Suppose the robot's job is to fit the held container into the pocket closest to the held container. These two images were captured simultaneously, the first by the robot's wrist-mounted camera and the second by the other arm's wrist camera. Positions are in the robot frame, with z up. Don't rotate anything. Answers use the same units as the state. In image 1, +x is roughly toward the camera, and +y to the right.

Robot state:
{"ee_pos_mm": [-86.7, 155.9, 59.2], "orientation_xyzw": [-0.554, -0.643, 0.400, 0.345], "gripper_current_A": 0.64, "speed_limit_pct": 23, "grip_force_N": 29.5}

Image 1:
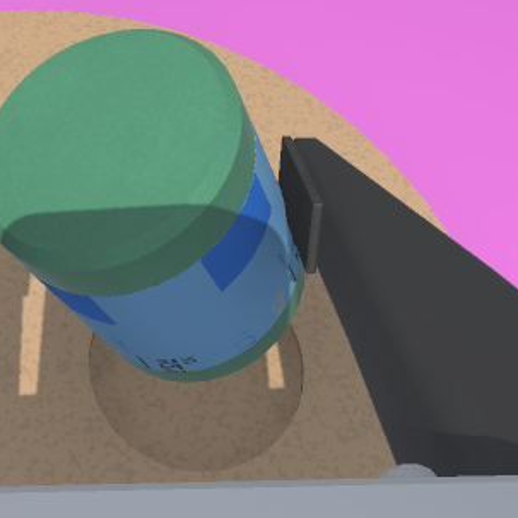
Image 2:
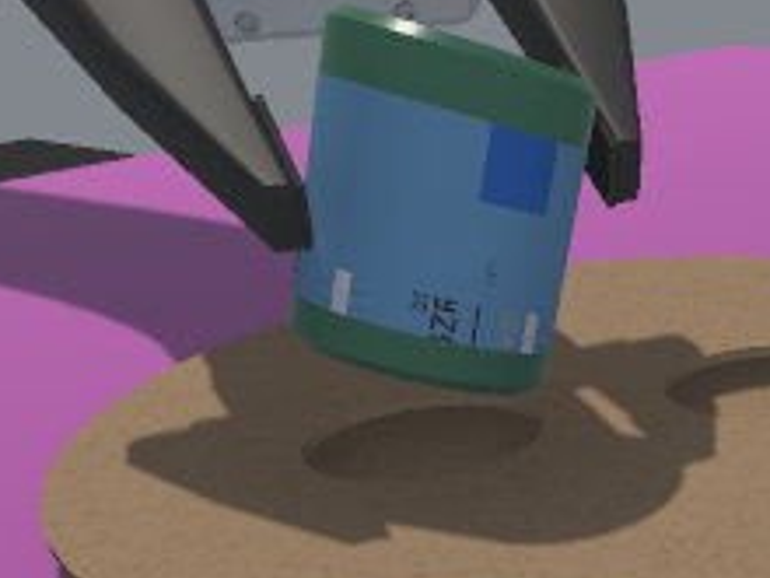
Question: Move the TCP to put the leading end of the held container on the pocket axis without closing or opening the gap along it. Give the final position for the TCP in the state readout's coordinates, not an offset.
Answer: [-76.1, 157.5, 59.2]

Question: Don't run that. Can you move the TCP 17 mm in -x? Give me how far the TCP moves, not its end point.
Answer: [-17.0, 0.0, 0.0]
